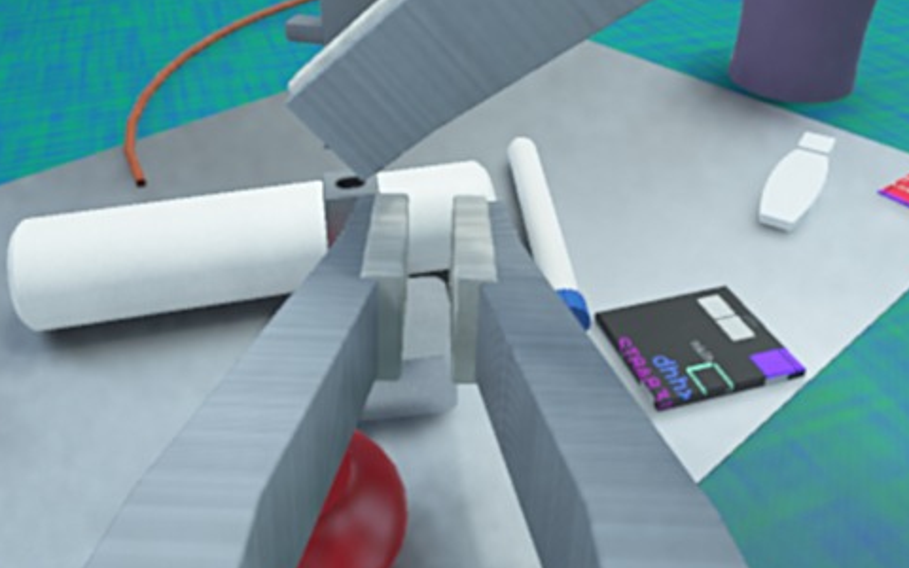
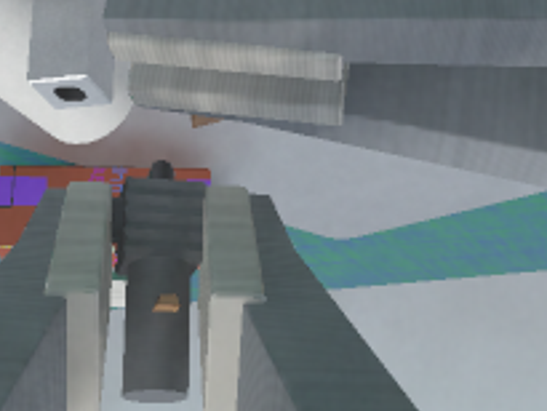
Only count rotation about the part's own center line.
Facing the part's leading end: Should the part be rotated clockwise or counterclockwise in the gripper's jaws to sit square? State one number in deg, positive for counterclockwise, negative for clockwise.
-8
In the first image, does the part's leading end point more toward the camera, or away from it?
away
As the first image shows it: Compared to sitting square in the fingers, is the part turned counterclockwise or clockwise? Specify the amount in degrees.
clockwise, 8°
